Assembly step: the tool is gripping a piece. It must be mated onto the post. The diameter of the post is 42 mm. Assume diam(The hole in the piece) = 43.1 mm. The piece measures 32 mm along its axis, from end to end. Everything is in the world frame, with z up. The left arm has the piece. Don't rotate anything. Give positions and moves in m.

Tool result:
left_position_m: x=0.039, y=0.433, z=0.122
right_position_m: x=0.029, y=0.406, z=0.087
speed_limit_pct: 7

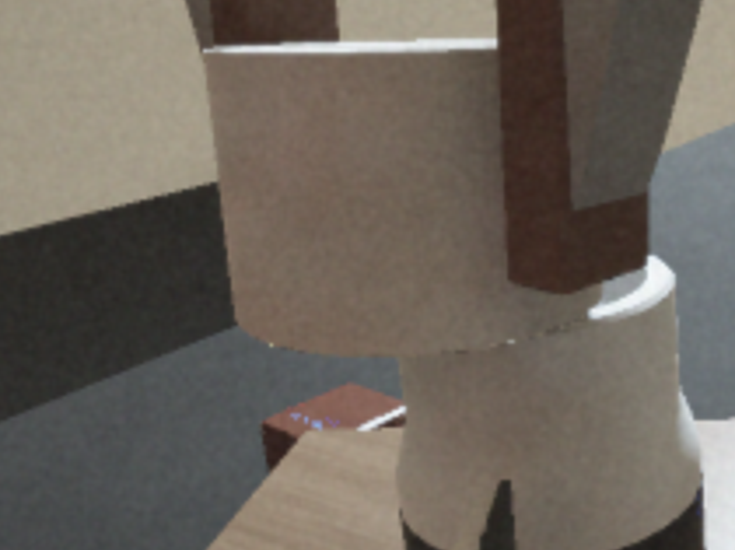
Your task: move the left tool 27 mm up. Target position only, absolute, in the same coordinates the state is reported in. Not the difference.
x=0.039, y=0.433, z=0.149
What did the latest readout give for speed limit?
7%
